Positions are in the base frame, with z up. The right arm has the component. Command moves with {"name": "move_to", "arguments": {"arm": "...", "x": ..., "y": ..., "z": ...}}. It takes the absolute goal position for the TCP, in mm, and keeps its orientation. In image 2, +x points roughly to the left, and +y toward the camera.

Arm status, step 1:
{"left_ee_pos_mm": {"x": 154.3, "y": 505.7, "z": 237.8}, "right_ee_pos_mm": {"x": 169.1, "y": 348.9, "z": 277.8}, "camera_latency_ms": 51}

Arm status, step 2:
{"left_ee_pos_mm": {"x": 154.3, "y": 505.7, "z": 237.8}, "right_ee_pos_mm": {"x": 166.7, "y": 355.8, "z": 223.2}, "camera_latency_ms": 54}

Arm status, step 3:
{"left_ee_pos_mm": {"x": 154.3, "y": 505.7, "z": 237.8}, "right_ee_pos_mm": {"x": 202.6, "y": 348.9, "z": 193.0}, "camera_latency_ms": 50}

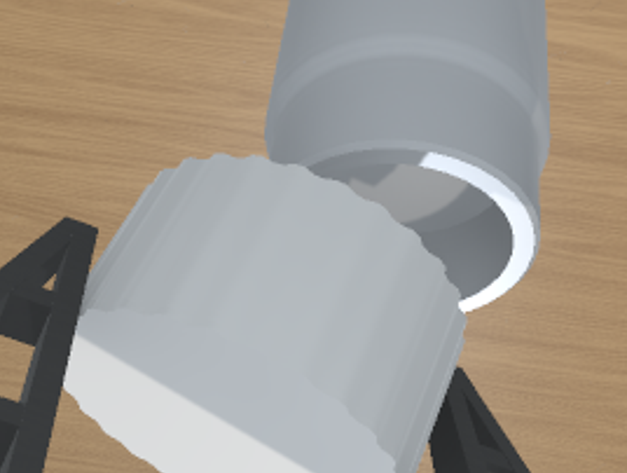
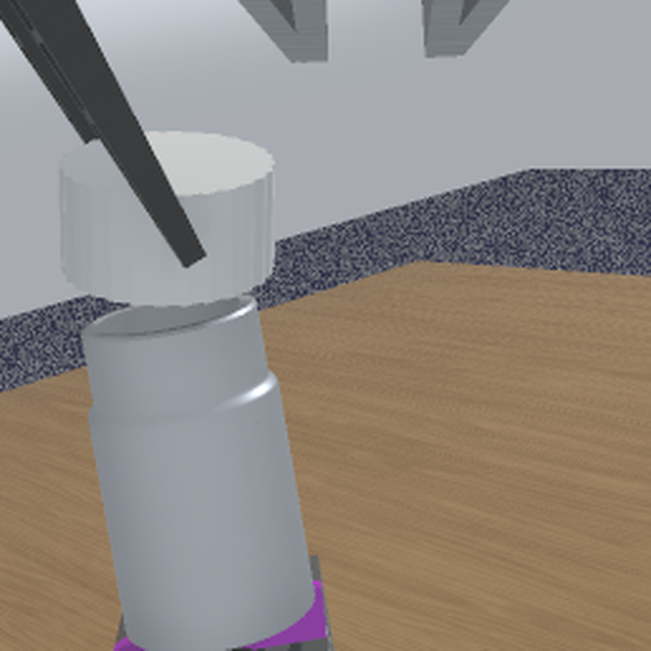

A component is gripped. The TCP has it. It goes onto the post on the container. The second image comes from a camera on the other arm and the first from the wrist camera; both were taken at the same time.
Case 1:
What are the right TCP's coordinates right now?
{"x": 202.6, "y": 348.9, "z": 193.0}
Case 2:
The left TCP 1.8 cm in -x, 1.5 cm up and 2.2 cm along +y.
{"name": "move_to", "arguments": {"arm": "left", "x": 136.3, "y": 527.7, "z": 252.8}}
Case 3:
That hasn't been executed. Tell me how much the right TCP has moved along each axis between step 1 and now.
{"x": 33.5, "y": 0.0, "z": -84.8}
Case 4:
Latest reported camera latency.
50 ms
